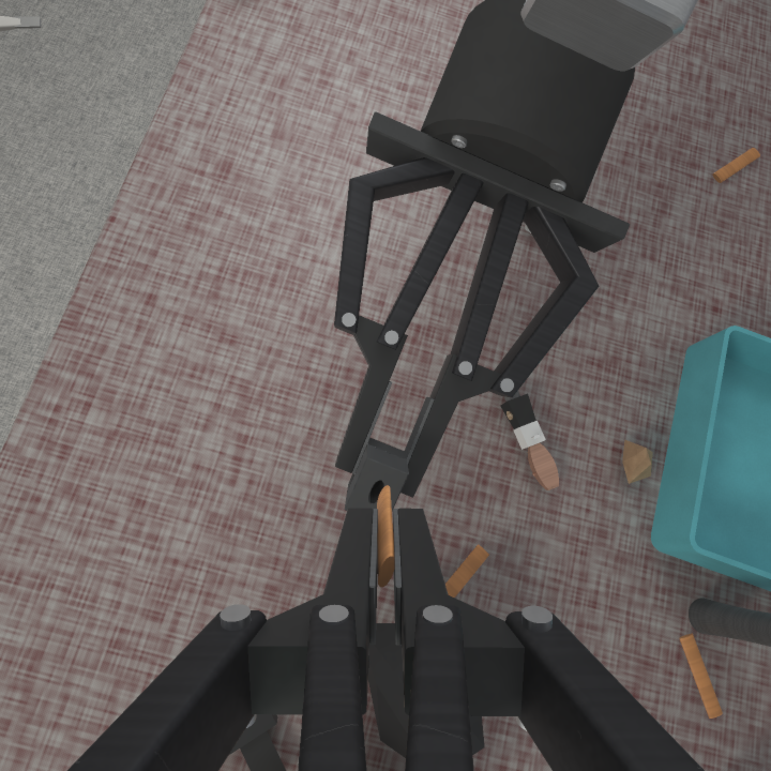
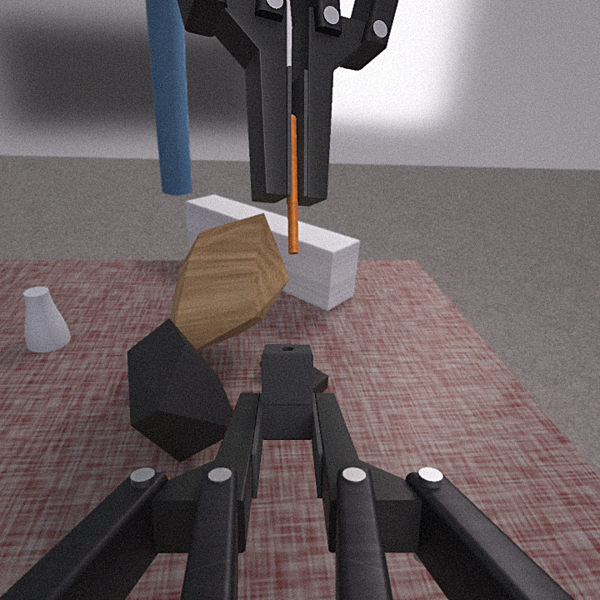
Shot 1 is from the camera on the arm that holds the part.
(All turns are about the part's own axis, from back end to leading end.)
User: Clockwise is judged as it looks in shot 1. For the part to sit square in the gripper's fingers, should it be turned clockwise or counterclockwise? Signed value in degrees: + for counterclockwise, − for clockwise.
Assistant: 19
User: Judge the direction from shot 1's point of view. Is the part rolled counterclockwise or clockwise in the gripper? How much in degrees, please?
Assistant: clockwise, 19 deg
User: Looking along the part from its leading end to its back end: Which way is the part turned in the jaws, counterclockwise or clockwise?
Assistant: counterclockwise
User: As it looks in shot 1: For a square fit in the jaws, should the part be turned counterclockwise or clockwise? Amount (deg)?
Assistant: counterclockwise, 19 deg
